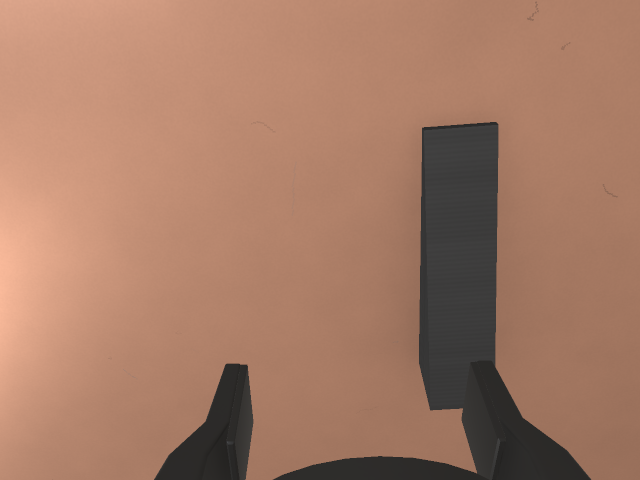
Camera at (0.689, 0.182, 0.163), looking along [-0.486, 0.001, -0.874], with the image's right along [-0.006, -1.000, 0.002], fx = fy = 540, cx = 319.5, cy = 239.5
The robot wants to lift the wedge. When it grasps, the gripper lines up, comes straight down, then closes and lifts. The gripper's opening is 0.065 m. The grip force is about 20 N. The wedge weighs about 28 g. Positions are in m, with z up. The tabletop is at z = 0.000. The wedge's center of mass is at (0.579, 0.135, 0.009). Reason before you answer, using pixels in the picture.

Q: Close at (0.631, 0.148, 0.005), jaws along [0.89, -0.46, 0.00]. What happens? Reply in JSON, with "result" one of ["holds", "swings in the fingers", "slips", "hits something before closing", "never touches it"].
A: Open fingertips: (376, 237) and (492, 58)
Their height above the table: 0.005 m
Way in: clear.
The fingers overlap it by 0.006 m from their tips.
They meet a corner or a slope.
That's too steep for friction to hold.
Answer: {"result": "slips"}
